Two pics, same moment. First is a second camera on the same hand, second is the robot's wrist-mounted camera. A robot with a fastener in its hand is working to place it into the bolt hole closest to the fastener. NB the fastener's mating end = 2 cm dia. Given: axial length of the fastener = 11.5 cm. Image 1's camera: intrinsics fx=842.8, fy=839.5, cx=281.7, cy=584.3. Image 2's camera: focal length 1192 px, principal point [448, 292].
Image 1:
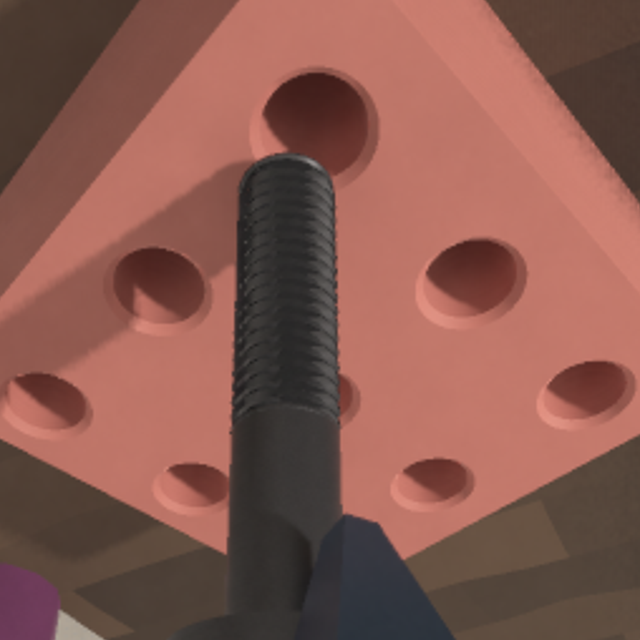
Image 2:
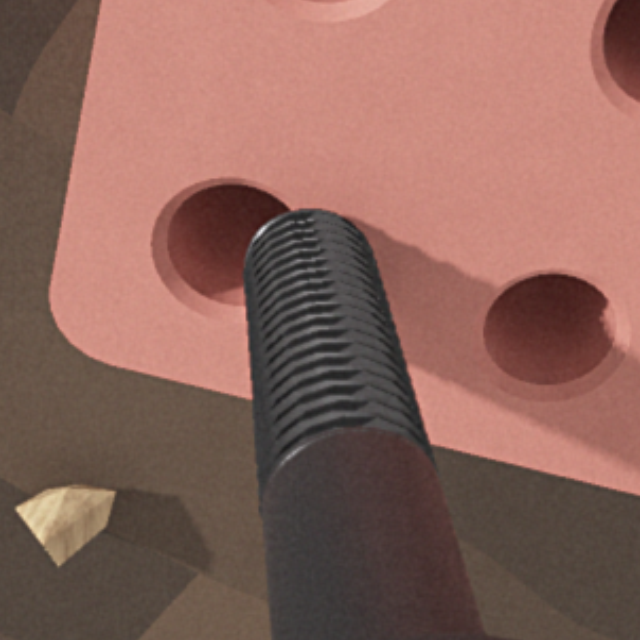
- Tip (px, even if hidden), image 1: [286, 190]
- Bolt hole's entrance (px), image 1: [314, 135]
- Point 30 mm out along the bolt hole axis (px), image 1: [318, 227]
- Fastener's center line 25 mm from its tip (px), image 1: [286, 286]
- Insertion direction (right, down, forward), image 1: [0.00, -0.84, 0.54]
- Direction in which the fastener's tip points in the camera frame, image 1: [0.01, -0.92, 0.38]
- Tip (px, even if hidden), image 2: [308, 265]
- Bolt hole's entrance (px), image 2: [235, 253]
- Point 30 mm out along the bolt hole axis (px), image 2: [204, 367]
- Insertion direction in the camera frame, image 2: [-0.02, -0.52, 0.85]
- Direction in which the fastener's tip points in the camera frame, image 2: [-0.18, -0.45, 0.87]
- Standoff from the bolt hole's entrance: 2.8 mm
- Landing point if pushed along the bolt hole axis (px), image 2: [310, 256]
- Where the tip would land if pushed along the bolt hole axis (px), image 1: [286, 182]

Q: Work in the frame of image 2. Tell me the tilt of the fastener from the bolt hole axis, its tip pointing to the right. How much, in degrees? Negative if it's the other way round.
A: -8

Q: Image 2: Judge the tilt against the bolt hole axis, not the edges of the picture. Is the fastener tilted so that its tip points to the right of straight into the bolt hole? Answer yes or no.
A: no

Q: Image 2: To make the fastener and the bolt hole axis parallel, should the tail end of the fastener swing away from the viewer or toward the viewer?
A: Away

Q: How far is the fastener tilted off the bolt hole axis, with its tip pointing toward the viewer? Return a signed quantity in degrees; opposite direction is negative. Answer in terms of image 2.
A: -6

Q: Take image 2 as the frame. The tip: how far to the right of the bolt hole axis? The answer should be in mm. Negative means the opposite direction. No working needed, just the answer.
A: 11.1

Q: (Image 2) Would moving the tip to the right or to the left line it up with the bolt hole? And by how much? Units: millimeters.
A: 11.1 mm left

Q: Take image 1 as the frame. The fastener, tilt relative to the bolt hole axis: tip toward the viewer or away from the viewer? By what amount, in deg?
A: 10° toward

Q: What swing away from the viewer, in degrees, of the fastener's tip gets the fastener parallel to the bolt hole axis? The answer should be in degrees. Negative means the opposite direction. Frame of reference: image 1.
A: 10

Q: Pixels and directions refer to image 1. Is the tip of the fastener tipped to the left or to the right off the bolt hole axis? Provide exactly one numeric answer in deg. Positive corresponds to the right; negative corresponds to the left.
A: 1

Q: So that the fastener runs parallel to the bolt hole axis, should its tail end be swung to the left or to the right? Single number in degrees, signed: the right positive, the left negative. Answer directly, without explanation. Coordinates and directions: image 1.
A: 1

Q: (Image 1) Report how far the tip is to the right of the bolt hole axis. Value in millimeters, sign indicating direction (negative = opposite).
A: -5.8

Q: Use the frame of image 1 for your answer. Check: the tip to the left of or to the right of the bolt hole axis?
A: Left
